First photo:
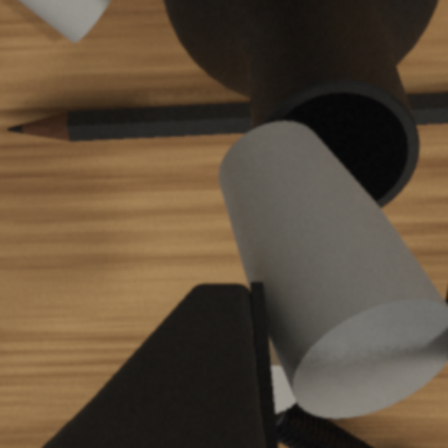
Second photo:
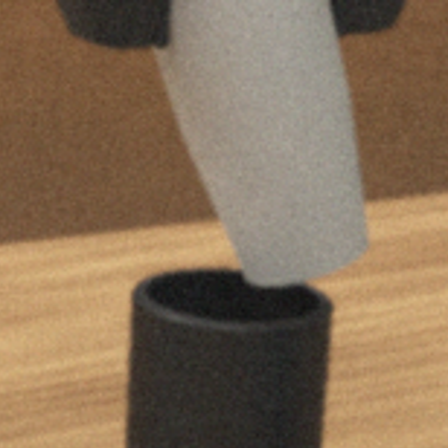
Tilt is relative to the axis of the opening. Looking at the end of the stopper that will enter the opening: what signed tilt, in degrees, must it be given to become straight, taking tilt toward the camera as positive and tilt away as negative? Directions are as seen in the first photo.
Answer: -12°
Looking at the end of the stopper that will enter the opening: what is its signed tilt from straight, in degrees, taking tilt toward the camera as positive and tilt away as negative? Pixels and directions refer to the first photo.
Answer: 12°
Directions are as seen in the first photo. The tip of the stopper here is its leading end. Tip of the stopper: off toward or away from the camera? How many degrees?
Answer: Toward, 12°
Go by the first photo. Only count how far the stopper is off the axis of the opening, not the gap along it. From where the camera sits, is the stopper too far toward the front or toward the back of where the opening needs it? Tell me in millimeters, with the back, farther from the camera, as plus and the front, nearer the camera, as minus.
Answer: -2.4 mm
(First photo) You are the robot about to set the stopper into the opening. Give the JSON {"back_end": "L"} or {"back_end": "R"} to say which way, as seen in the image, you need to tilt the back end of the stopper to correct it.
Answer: {"back_end": "L"}
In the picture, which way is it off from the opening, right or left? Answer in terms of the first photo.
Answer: left
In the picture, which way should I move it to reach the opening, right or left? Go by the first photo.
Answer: right
